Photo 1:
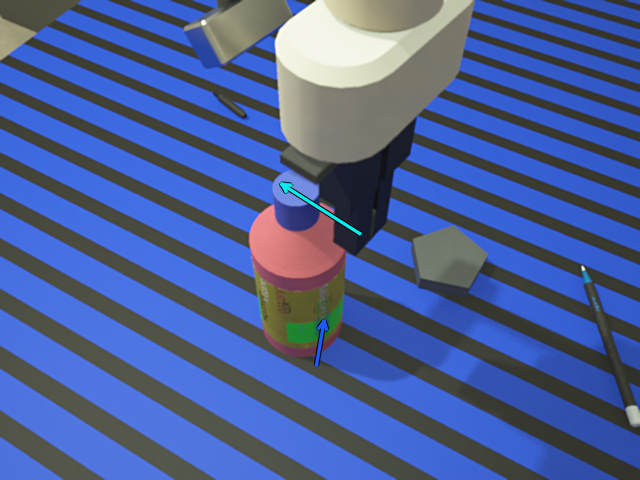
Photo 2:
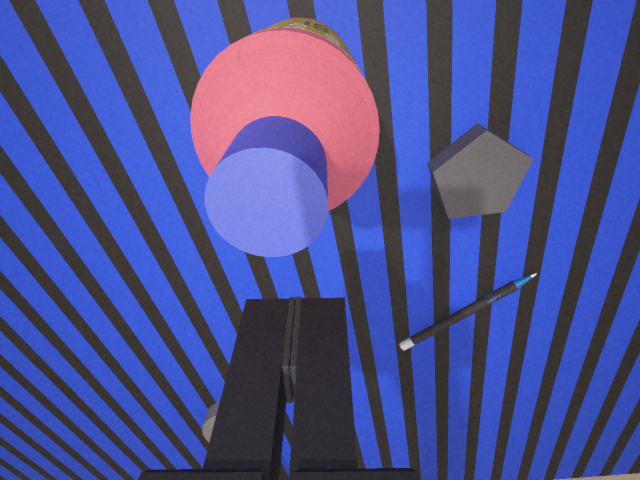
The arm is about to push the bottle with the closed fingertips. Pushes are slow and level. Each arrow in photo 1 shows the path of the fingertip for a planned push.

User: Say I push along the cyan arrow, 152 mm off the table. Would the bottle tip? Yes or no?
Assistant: Yes
